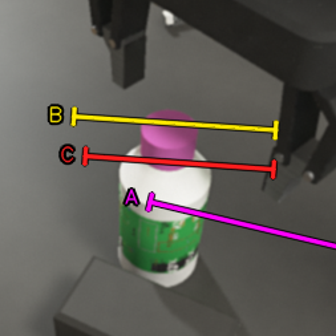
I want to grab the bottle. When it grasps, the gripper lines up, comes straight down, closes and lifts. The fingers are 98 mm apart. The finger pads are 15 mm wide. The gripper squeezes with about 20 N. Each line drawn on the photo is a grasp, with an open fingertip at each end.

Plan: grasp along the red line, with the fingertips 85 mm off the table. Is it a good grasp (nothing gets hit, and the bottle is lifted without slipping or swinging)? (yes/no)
yes
